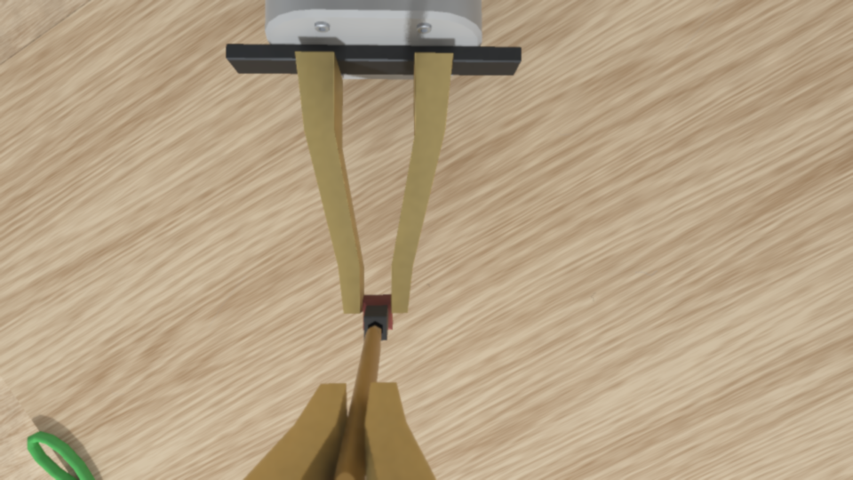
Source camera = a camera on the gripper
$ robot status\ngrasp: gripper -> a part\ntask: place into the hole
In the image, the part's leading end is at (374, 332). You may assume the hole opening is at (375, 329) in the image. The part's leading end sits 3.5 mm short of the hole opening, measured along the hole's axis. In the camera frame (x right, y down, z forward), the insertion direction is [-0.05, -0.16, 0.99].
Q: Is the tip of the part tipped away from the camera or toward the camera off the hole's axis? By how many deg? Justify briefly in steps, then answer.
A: Tip at (374, 332)
50 mm back along its center line: (362, 408)
If it were straight, that would be at (362, 408)
The difference has a component of 0.0 px away from the camera
At about 4.13 px/mm, that's 0.0 / 4.13 = 0.0 mm
Its back end leans asin(0.0 / 50) = 0° that way
So: 0°
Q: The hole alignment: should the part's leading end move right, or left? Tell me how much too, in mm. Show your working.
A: Tip at (374, 332), hole at (375, 329)
Gap along the axis ≈ 3.5 mm
Pushed straight in, it lands at (375, 329)
Its miss has a component of 0.0 px left
Scale that way ≈ 3.01 px/mm
Offset = 0.0 / 3.01 = 0.0 mm
So: 0.0 mm
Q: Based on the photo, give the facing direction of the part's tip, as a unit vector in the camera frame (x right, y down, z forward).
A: [-0.05, -0.16, 0.99]
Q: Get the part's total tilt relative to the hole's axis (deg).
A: 0°
